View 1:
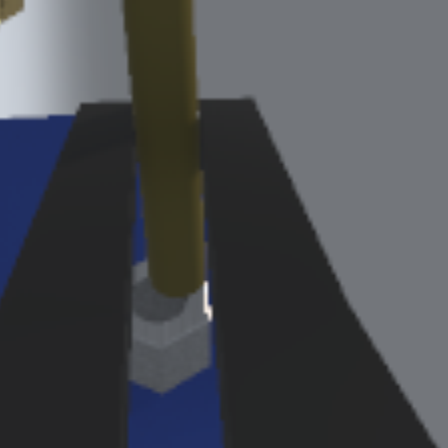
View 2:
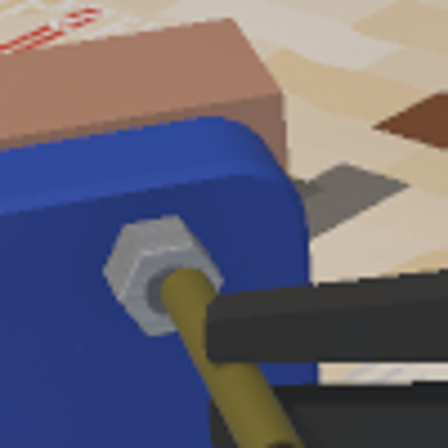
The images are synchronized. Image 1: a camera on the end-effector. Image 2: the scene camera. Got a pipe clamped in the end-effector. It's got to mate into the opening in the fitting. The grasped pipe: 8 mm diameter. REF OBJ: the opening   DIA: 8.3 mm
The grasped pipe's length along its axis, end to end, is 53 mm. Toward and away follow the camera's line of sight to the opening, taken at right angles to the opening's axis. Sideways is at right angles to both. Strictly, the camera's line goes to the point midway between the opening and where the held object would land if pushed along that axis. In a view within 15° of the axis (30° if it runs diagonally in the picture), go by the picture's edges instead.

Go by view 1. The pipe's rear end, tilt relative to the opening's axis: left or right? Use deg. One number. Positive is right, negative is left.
-2.0
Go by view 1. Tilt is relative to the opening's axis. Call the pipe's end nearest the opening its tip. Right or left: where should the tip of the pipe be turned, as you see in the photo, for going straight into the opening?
left
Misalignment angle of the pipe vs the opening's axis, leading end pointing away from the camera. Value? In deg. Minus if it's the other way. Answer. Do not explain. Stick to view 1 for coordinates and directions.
0.6
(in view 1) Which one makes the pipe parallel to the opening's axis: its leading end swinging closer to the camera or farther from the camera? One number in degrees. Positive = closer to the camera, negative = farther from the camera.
0.6
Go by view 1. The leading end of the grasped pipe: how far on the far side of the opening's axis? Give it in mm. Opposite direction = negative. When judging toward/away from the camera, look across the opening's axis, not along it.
-1.0
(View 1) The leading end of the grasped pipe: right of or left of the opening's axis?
Right
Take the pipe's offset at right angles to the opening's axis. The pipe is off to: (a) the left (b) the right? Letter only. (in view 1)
b
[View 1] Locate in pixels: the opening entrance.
(157, 298)
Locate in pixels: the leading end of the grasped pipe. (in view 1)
(177, 274)
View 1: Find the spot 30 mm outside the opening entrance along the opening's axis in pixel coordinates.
(152, 147)
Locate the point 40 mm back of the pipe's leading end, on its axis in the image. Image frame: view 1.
(161, 55)
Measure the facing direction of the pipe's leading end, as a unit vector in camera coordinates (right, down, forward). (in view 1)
[0.03, 0.81, 0.59]
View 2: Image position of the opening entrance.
(171, 291)
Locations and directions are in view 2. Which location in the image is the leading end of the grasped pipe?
(186, 291)
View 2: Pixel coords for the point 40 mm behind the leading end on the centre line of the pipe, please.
(256, 419)
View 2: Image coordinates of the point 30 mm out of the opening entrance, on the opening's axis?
(219, 378)
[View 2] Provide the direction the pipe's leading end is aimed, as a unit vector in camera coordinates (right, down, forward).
[-0.33, -0.50, 0.80]
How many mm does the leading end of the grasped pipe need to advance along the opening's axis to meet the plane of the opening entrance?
6.4 mm
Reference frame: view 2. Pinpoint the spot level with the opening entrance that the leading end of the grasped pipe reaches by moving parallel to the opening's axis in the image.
(176, 273)
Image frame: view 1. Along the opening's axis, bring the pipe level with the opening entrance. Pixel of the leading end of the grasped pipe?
(178, 303)
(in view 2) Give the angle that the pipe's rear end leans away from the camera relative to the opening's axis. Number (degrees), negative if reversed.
2.1
